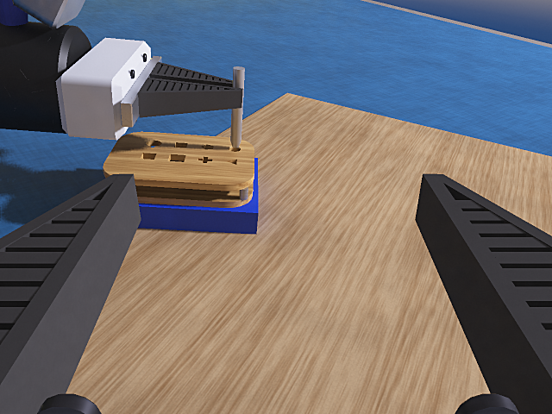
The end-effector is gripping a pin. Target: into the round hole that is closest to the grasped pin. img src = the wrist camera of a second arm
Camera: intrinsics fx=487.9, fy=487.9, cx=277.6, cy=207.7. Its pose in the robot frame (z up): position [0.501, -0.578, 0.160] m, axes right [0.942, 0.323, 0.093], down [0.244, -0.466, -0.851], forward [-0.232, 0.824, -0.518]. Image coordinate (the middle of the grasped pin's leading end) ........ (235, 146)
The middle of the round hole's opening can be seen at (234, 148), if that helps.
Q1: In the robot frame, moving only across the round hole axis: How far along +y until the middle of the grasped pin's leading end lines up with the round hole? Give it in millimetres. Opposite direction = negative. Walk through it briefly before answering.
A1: Move right ≈ -0.6 mm, along [0.93, 0.38, 0.00]
Move farther from the camera ≈ -0.5 mm, along [-0.38, 0.93, 0.00]
y: -0.6 × 0.38 + -0.5 × 0.93 = -0.7 mm
Final answer: -0.7
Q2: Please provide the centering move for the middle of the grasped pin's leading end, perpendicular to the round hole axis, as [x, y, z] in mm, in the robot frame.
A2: [-0.4, -0.7, 0.0]
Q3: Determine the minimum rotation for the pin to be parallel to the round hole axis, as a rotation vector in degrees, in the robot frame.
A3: [0, 0, 0]
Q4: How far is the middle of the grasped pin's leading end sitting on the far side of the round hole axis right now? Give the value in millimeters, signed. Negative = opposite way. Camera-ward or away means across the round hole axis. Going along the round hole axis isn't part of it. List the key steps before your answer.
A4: Tip at (235, 146), round hole at (234, 148)
Gap along the axis ≈ 1.4 mm
Pushed straight in, it lands at (235, 148)
Its miss has a component of 0.3 px farther from the camera
Scale that way ≈ 0.66 px/mm
Offset = 0.3 / 0.66 = 0.5 mm
Final answer: 0.5
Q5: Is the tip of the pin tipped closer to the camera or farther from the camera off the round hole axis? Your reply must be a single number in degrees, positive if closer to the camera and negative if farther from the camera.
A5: 0
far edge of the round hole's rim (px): (234, 146)
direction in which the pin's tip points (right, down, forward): [-0.09, 0.85, 0.52]
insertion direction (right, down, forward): [-0.09, 0.85, 0.52]
